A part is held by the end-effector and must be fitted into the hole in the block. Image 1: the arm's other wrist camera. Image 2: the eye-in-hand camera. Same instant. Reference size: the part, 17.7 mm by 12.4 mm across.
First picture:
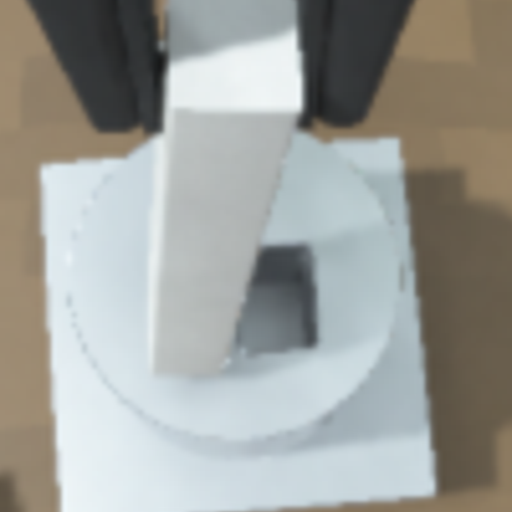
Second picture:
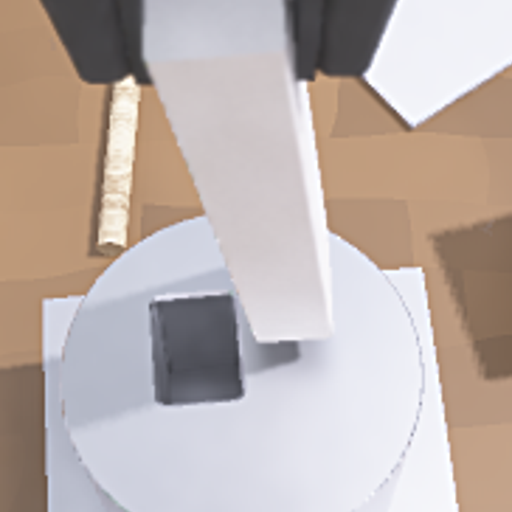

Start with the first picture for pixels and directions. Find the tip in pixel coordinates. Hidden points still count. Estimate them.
(184, 327)
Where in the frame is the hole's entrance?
(275, 297)
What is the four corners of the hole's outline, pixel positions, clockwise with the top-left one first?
(232, 248), (308, 242), (318, 346), (241, 352)
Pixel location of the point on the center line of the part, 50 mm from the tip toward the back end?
(203, 208)
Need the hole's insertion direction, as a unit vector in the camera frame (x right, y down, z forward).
[-0.02, 0.06, 1.00]
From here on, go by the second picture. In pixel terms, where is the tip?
(292, 287)
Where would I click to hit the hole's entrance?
(197, 347)
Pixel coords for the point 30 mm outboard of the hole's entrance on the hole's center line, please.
(184, 264)
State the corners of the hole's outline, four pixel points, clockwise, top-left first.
(152, 299), (234, 291), (243, 397), (158, 404)
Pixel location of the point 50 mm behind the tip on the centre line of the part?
(260, 161)
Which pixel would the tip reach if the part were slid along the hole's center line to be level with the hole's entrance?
(291, 308)
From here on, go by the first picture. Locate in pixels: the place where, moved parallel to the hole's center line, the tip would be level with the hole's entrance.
(186, 335)
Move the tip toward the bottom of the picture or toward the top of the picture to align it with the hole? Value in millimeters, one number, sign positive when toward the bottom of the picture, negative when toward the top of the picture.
-6.9
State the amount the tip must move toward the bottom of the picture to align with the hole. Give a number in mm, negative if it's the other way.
-6.9
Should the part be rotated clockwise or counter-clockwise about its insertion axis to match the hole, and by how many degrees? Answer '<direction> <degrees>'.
counter-clockwise 3.4
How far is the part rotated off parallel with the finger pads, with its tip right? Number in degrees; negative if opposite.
-6.2
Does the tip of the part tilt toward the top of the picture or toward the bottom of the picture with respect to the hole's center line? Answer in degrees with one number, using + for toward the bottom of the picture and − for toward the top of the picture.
7.8
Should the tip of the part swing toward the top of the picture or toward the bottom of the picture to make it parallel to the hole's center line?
up
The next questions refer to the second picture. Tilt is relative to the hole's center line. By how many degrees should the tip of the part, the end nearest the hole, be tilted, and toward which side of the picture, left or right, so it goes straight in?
5.5° to the left
